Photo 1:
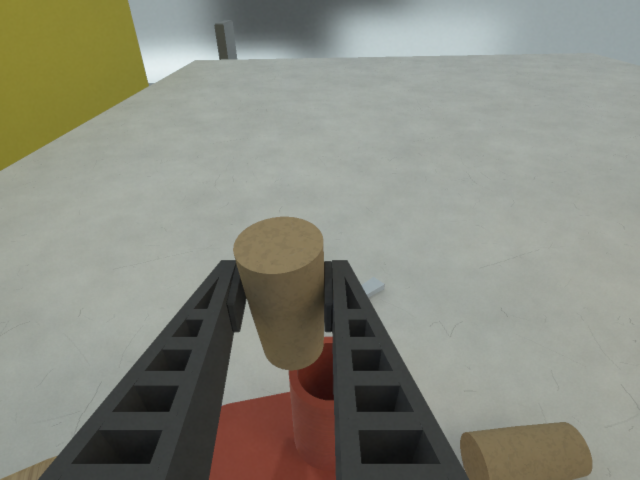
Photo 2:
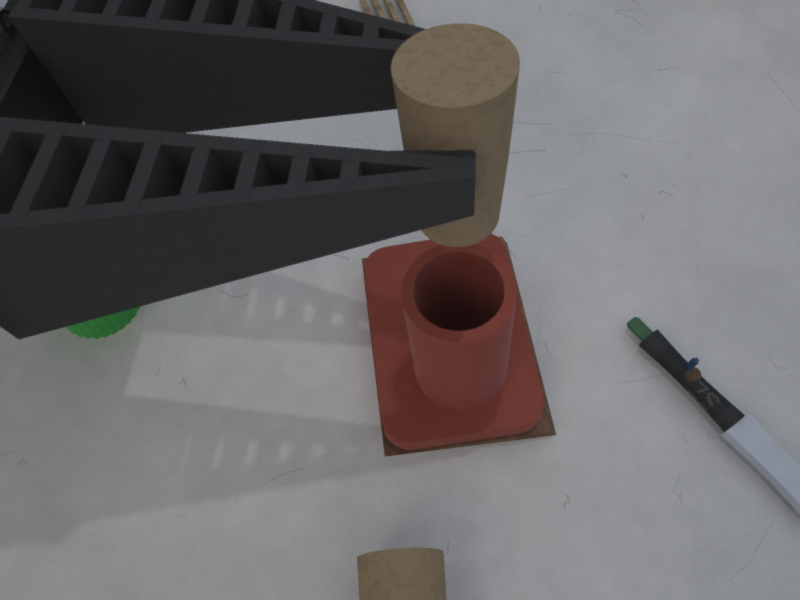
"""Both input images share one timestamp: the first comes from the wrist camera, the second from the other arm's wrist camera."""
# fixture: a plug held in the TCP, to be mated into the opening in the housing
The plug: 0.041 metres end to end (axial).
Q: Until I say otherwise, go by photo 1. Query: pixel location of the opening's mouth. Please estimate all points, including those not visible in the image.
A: (329, 369)
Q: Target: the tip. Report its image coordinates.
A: (293, 343)
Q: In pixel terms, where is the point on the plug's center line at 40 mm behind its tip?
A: (279, 246)
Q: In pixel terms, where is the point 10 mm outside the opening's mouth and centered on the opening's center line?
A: (329, 352)
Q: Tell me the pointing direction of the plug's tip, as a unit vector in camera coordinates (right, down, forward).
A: [0.05, 0.78, 0.62]
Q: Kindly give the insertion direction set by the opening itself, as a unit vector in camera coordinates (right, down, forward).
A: [0.00, 0.78, 0.63]
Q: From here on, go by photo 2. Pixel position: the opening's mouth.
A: (458, 290)
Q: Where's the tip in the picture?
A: (457, 213)
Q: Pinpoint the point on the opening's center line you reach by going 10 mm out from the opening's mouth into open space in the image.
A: (457, 268)
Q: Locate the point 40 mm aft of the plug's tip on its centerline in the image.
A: (455, 68)
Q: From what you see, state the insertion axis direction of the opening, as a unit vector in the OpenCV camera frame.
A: [0.09, 0.49, 0.87]
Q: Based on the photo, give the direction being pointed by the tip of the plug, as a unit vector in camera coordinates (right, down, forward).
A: [0.09, 0.53, 0.84]
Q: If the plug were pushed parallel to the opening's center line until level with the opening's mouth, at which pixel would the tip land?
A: (458, 250)
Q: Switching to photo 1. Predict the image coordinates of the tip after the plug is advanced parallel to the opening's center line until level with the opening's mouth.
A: (295, 370)
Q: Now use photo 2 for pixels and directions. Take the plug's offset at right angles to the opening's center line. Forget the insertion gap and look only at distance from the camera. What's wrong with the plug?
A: Too far from the camera.
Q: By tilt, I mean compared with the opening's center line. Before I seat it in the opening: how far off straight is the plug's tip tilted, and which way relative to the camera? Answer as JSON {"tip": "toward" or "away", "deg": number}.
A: {"tip": "toward", "deg": 3}
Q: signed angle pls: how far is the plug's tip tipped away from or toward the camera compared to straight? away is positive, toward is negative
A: -3°
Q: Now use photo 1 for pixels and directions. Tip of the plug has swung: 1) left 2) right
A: 2
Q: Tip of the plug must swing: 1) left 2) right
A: 1
